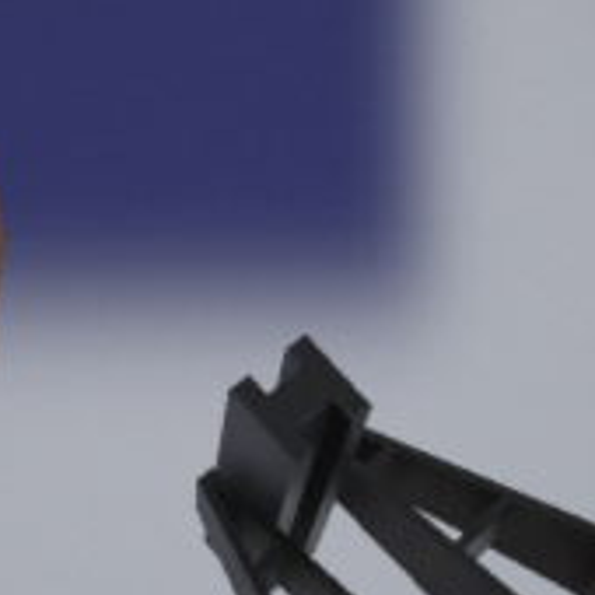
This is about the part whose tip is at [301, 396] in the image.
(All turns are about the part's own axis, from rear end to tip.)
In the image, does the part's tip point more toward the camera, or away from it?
toward
